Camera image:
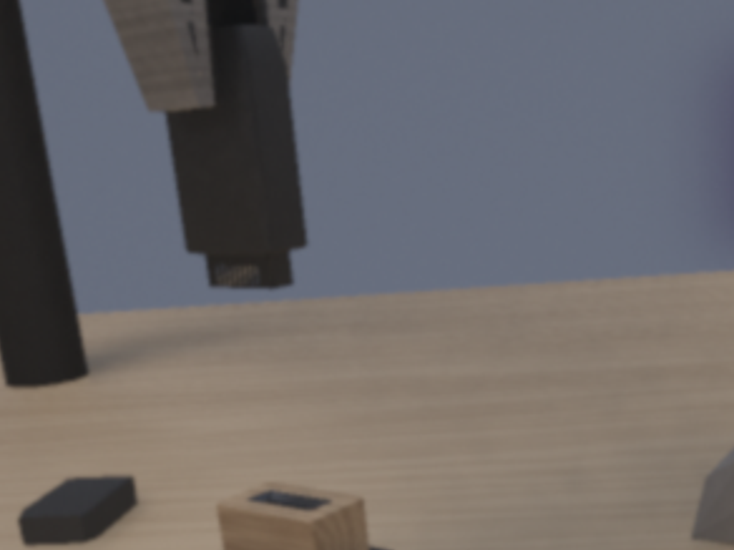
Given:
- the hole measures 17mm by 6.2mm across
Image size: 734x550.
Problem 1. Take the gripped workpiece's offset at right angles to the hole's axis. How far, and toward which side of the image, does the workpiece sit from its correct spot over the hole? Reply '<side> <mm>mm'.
left 1.6mm
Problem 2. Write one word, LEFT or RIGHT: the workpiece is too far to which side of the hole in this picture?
LEFT
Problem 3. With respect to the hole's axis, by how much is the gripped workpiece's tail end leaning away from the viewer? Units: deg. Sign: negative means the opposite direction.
0
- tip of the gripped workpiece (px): [251, 286]
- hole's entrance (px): [289, 500]
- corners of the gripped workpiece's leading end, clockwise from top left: [207, 287], [231, 282], [295, 284], [272, 289]
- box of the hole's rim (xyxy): [246, 490, 332, 511]
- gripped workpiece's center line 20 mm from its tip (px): [235, 169]
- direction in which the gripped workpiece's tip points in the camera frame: [0.07, 0.94, 0.33]
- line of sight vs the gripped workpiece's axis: 83°
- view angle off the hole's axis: 73°
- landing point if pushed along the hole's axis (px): [281, 503]
